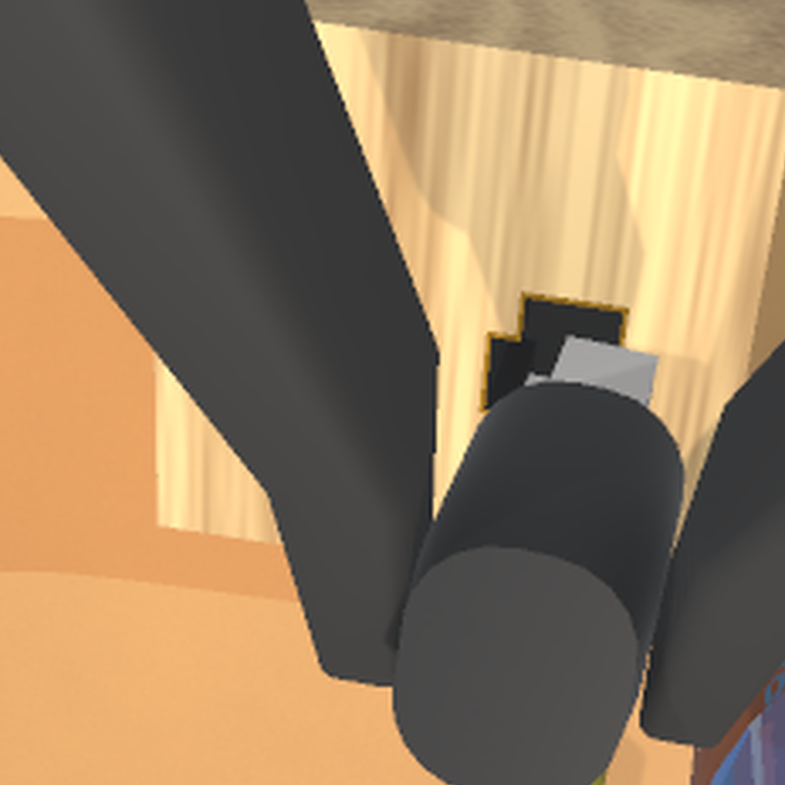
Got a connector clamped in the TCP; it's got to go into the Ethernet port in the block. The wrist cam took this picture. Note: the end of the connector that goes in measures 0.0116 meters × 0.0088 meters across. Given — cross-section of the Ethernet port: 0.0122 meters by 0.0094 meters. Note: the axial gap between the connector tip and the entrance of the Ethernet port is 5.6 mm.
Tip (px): (598, 421)
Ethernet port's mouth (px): (564, 384)
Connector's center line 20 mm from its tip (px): (559, 539)
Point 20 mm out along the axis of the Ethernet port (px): (531, 500)
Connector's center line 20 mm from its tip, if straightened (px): (568, 546)
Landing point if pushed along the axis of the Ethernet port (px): (605, 391)
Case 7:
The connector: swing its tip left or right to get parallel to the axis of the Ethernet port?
Left
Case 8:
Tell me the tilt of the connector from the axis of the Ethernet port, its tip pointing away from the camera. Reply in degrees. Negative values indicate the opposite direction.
0.8
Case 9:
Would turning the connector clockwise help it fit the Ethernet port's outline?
No.
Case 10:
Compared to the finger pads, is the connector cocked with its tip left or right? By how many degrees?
3.6° right
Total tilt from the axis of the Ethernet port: 2.1°
